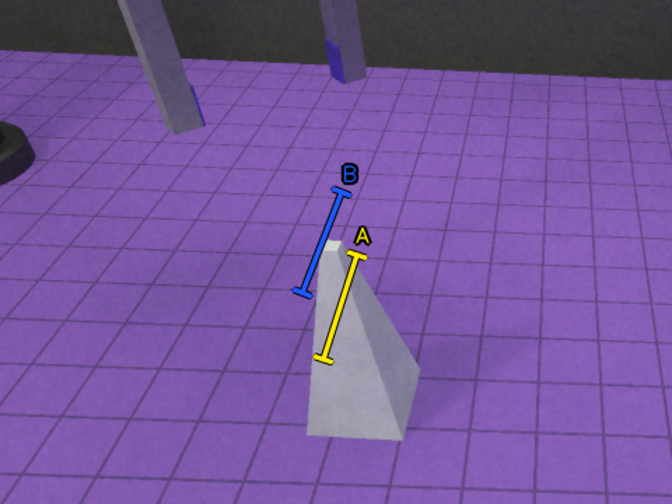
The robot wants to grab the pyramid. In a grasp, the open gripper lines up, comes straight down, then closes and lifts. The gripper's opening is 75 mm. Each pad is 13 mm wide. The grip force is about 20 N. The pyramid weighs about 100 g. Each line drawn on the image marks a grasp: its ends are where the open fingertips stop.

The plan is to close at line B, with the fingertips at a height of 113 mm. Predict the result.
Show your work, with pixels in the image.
Open fingertips: (341, 192) and (302, 292)
Way in: clear.
Between the pads: nothing. They close 4 mm short of it.
Answer: The fingers miss it, and close on air.
